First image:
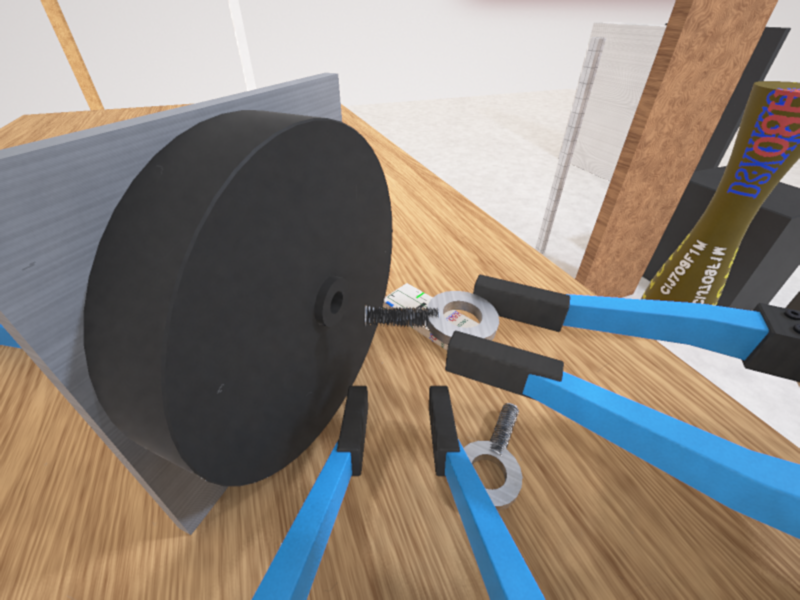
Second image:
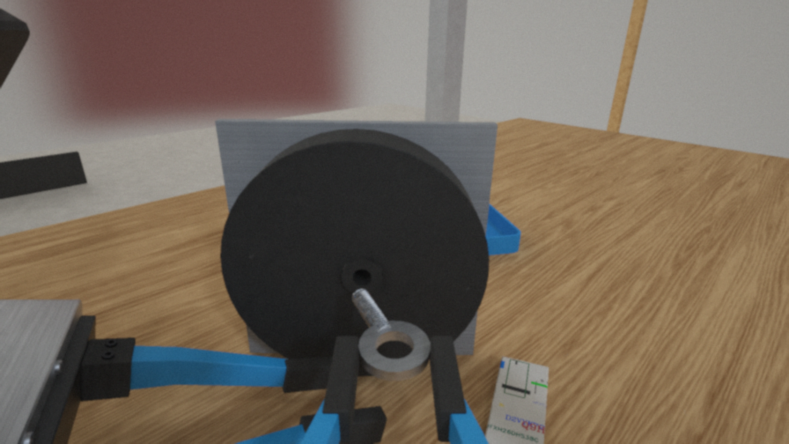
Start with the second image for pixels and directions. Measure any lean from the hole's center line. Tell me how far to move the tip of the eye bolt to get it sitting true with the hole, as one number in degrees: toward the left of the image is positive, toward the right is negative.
-25.6°

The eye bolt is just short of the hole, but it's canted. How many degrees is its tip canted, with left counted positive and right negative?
+25.6°

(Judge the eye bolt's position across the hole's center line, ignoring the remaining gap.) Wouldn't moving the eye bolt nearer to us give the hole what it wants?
Yes

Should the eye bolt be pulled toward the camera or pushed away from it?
pulled

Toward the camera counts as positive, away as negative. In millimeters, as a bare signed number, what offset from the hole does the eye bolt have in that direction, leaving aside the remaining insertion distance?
-2
